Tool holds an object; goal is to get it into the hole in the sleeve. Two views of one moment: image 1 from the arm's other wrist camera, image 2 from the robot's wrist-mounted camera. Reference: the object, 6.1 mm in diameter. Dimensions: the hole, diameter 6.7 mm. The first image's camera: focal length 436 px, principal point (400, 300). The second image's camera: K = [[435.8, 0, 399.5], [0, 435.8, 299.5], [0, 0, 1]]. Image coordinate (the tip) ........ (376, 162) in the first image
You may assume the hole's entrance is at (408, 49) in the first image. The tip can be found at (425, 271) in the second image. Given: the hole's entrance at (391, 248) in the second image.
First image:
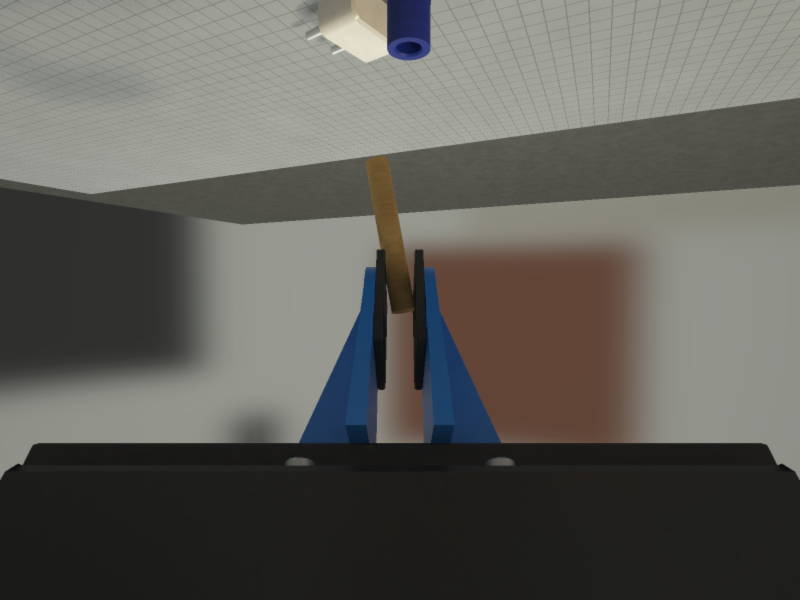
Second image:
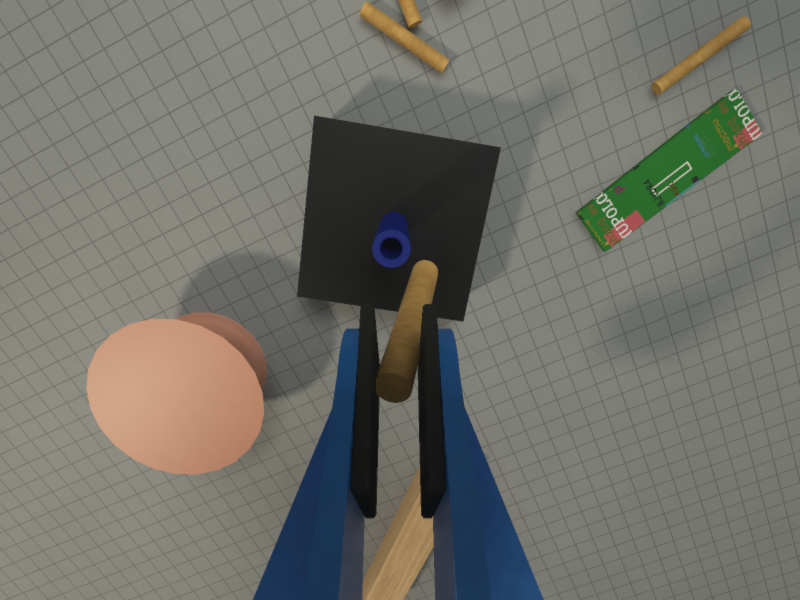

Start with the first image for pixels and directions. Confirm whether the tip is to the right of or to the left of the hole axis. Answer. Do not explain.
Left
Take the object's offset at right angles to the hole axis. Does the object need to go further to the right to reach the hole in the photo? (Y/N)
Y
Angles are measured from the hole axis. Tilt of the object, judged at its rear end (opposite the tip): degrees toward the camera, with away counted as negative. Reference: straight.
13°
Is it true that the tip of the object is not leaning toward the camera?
Yes
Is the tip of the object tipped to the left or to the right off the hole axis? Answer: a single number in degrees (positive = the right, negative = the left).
-10
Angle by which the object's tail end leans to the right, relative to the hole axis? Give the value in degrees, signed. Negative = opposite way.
10
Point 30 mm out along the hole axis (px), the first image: (408, 162)
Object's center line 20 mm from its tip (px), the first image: (389, 231)
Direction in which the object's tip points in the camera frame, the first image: [-0.17, -0.97, 0.18]
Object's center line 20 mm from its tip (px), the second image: (413, 315)
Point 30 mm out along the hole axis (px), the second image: (389, 271)
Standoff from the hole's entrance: 30 mm
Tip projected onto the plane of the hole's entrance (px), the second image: (419, 249)
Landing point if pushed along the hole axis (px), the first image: (376, 49)
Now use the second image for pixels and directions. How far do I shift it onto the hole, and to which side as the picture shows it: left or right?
9 mm to the left
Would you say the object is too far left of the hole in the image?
No
